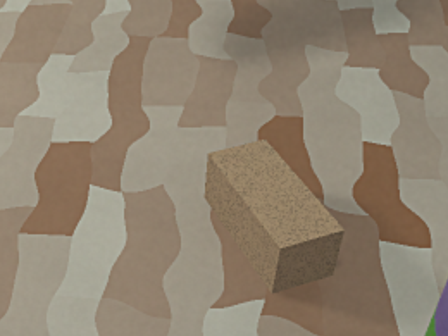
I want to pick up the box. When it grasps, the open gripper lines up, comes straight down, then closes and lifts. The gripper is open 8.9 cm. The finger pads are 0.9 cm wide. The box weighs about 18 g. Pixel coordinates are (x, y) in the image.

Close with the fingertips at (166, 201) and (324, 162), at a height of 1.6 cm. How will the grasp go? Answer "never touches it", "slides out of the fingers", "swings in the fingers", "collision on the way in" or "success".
success
